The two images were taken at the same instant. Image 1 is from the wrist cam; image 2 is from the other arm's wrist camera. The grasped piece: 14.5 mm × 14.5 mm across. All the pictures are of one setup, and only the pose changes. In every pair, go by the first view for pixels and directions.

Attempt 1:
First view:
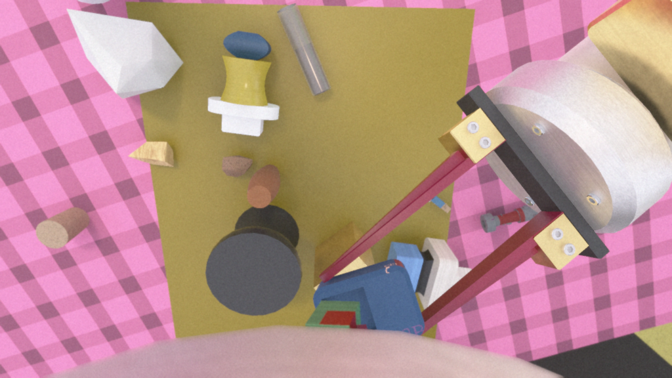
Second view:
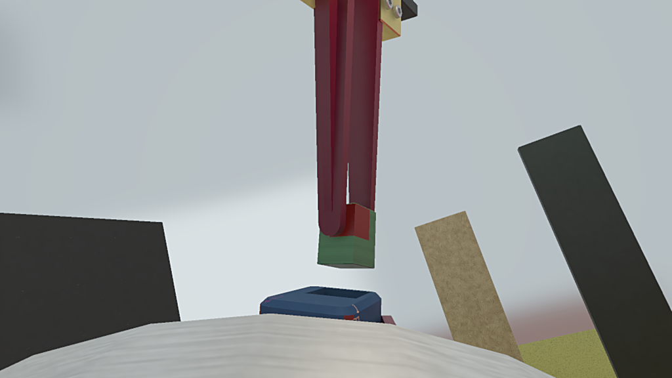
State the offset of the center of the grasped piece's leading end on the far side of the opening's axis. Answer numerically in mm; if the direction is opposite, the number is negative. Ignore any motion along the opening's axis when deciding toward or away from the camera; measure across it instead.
-0.4

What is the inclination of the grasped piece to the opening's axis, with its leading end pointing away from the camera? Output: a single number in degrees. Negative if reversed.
-7

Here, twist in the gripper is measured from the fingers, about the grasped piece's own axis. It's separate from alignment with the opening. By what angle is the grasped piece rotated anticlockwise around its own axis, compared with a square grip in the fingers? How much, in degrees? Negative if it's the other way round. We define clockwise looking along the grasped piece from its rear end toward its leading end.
1
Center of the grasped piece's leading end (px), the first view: (341,319)

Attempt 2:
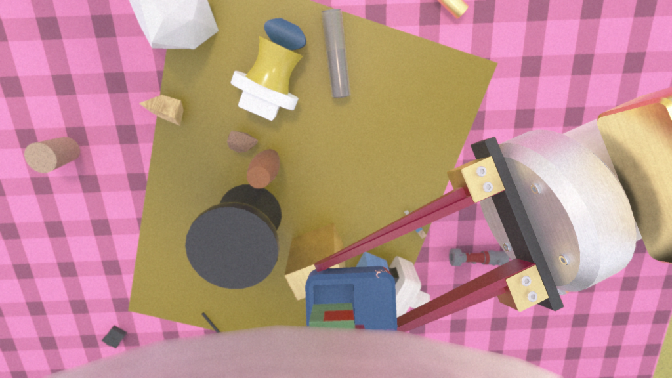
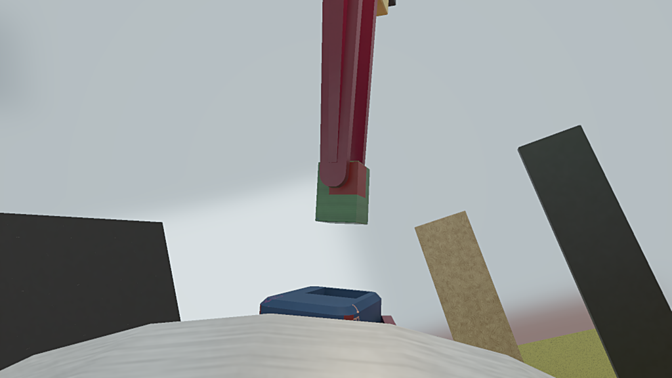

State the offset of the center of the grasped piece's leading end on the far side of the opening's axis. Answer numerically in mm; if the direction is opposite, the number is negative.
0.0

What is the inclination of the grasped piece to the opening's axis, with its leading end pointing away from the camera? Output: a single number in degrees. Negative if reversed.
0

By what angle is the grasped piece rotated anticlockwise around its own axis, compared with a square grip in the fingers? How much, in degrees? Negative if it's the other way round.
0
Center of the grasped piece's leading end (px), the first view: (333,322)
